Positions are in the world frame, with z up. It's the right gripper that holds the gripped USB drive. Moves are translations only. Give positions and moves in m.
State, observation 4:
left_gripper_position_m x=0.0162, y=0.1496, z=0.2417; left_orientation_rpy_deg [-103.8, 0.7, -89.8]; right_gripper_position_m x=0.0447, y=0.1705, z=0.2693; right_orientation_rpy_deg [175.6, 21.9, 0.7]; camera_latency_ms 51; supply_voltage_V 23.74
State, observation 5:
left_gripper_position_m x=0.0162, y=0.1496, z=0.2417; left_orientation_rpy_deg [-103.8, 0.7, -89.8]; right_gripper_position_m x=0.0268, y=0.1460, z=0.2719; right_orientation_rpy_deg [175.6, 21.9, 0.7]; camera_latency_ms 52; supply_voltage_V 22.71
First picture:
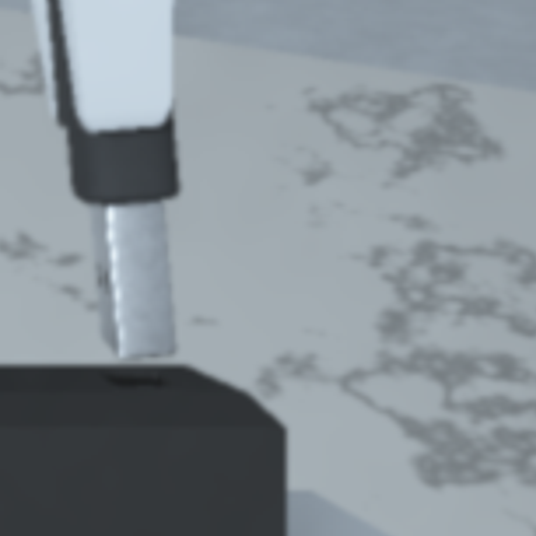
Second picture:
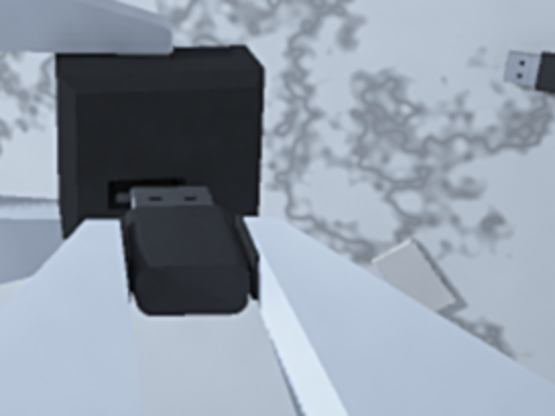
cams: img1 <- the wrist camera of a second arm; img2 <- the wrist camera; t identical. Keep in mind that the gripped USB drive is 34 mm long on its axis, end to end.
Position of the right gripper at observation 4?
x=0.0447, y=0.1705, z=0.2693
